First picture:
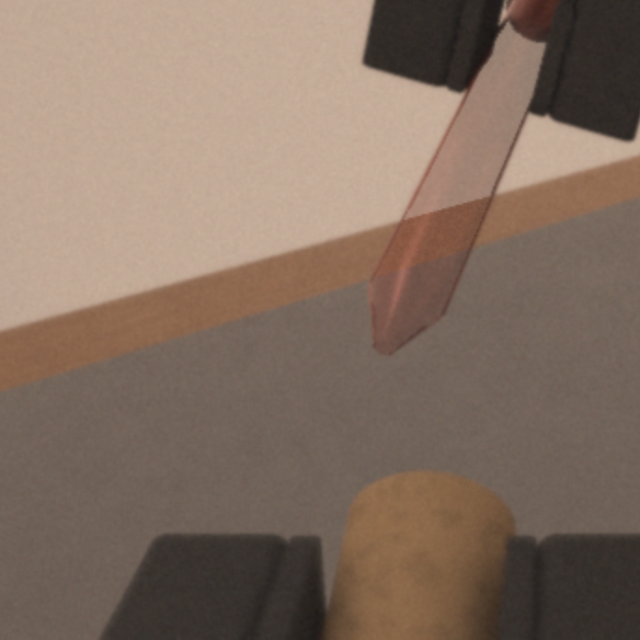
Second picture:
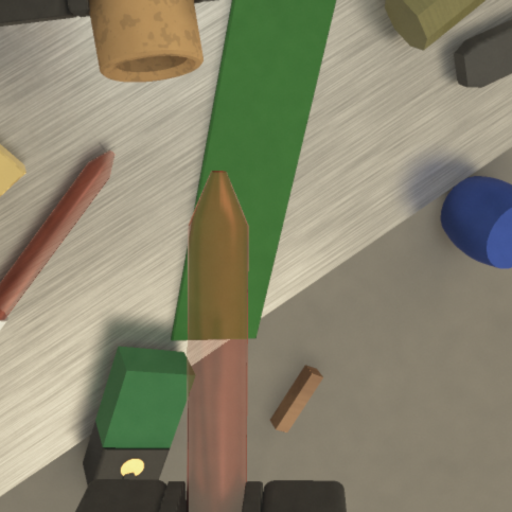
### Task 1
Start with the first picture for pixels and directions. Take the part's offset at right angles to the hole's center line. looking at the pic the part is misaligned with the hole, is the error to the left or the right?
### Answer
to the left

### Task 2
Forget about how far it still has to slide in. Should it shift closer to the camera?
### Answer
No

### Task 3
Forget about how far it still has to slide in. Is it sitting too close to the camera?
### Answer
Yes

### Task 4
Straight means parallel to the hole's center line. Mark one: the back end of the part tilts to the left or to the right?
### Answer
right
